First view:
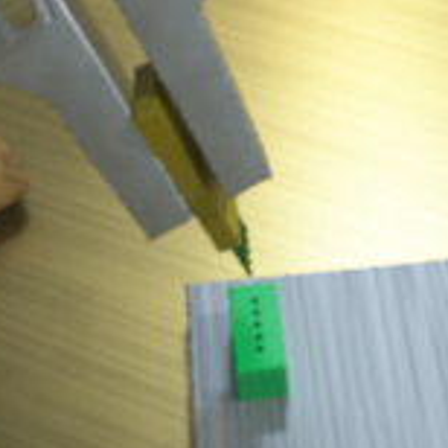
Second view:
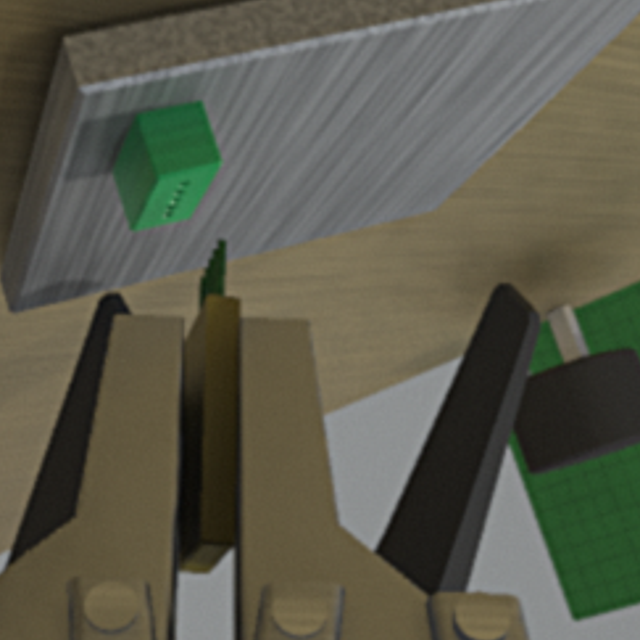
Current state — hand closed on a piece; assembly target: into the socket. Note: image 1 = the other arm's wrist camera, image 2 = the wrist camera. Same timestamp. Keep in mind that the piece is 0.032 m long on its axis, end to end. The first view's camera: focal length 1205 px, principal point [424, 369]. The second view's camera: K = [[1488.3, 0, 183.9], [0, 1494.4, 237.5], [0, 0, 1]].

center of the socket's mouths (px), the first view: [256, 324]
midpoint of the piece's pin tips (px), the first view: [248, 252]
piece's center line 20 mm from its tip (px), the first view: [187, 157]
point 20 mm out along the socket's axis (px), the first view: [244, 233]
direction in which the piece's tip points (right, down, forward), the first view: [0.33, 0.62, 0.71]
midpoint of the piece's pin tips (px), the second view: [212, 259]
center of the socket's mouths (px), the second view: [175, 200]
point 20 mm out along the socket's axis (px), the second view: [228, 366]
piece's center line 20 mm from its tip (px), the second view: [208, 438]
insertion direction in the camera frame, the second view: [-0.29, -0.92, 0.25]
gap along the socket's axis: 0.9 cm
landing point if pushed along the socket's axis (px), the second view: [187, 180]
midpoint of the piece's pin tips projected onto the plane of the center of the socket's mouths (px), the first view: [253, 294]
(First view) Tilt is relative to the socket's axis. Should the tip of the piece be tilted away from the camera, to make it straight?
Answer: Yes
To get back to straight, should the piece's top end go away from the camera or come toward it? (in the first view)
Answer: Toward
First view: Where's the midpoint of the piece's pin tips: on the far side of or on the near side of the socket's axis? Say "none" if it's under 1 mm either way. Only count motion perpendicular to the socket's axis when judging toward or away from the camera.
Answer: far side
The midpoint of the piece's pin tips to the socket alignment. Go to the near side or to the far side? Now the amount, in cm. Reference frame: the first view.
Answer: 0.6 cm to the near side
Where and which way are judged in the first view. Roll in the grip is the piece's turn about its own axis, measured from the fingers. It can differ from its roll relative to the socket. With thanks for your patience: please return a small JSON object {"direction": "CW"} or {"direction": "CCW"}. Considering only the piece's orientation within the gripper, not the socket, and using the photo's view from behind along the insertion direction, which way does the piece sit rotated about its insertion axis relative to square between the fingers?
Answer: {"direction": "CW"}
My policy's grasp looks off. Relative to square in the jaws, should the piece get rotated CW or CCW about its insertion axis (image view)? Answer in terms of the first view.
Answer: CCW
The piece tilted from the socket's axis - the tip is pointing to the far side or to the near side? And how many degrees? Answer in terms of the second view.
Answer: 11° to the far side
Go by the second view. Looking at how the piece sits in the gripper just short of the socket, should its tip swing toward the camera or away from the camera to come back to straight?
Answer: Its tip should swing 11° toward the camera.
